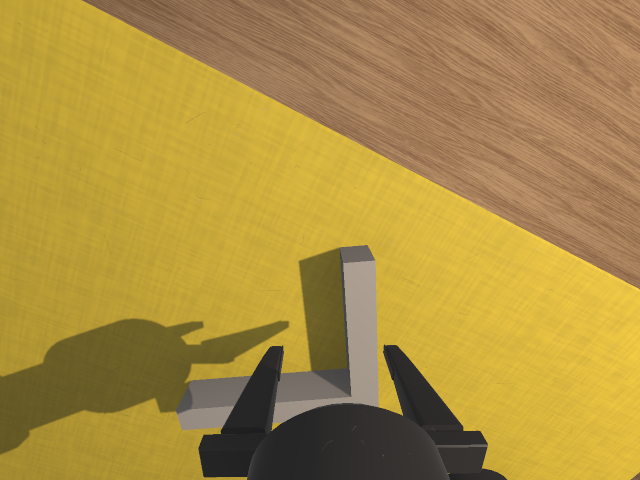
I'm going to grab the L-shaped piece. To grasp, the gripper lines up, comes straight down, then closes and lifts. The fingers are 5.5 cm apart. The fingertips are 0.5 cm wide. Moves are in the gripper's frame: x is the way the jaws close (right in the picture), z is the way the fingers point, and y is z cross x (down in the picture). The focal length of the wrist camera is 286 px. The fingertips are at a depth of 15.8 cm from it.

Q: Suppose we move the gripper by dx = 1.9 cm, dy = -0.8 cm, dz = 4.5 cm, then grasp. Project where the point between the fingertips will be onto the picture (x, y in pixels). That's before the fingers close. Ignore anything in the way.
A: (356, 295)

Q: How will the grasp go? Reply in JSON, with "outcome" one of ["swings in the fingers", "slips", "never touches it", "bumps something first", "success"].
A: {"outcome": "success"}
